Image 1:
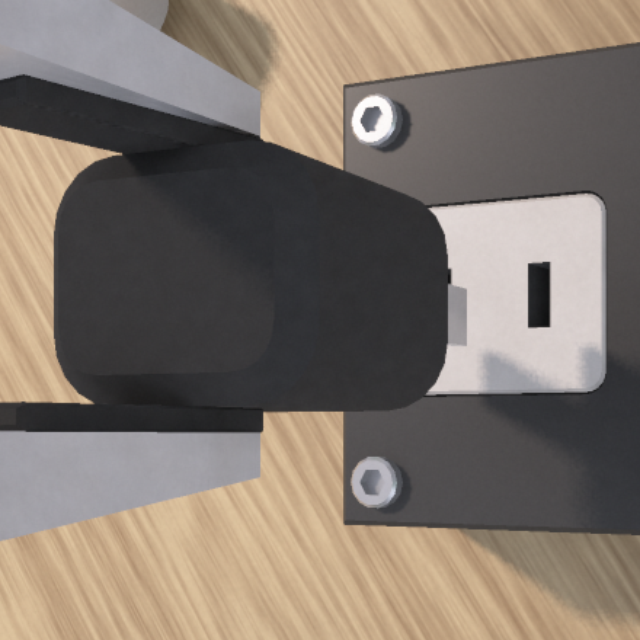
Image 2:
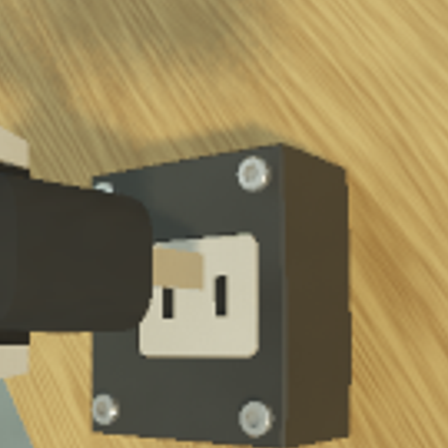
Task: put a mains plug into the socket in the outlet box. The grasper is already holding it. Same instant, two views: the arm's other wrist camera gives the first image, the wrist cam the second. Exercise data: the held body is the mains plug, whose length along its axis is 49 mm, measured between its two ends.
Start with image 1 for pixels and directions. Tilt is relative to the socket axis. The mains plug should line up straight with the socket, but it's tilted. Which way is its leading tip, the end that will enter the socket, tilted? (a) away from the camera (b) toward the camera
a
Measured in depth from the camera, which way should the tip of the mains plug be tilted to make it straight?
Toward the camera
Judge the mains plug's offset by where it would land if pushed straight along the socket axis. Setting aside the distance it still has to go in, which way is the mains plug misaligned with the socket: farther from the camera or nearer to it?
Farther
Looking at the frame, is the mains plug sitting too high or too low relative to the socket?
Too low
